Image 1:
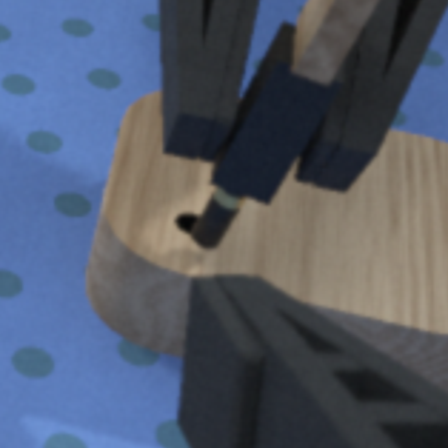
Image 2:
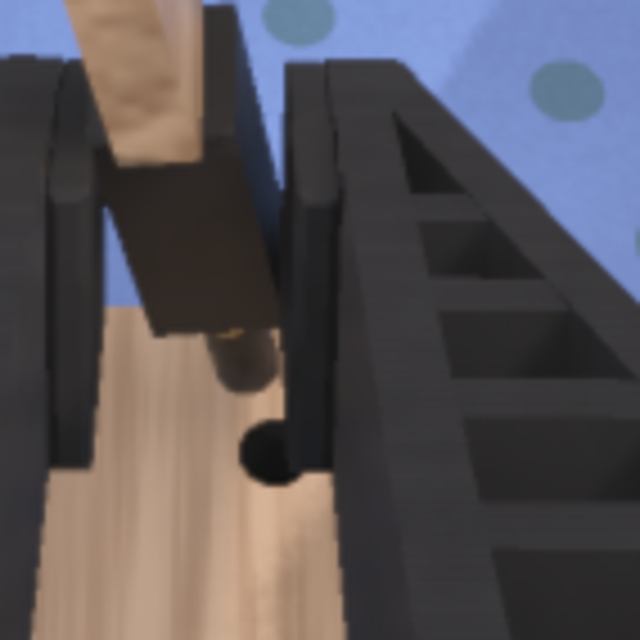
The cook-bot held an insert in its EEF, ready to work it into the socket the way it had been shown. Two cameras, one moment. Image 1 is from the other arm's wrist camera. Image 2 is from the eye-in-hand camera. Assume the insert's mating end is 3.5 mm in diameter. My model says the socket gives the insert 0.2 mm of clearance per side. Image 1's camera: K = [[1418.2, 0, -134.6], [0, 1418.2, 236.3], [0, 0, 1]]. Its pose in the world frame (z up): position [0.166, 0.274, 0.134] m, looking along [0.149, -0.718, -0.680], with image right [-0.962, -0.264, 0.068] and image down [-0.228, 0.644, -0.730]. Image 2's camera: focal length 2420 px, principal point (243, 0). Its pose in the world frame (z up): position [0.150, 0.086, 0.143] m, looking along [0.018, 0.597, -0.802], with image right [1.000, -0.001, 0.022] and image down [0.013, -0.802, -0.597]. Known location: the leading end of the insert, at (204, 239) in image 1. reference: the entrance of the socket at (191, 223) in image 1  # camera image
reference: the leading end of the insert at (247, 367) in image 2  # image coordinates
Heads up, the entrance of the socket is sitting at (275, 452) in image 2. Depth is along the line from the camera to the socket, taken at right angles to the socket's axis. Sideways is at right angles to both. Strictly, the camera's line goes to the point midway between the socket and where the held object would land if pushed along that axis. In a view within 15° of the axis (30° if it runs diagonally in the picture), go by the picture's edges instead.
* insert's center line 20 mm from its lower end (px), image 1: (279, 108)
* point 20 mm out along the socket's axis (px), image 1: (233, 86)
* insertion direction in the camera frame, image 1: [-0.07, 0.73, 0.68]
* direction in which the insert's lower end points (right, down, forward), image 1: [-0.22, 0.68, 0.70]
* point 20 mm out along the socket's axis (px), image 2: (289, 261)
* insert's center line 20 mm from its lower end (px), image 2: (189, 166)
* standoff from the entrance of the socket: 0.002 m
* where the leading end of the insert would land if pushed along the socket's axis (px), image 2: (247, 382)
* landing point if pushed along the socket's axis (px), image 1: (201, 250)

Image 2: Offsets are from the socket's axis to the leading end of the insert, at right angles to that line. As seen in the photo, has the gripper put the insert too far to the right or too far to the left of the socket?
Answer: It has put it too far to the left.

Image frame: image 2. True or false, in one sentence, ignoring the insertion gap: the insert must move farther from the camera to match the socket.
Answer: False, it must not move farther from the camera.

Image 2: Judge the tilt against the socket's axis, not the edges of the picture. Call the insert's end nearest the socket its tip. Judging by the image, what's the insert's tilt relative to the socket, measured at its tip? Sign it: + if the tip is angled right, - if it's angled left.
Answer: 9°

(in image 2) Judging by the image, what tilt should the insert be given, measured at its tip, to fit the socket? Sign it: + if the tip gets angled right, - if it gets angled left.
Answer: -9°
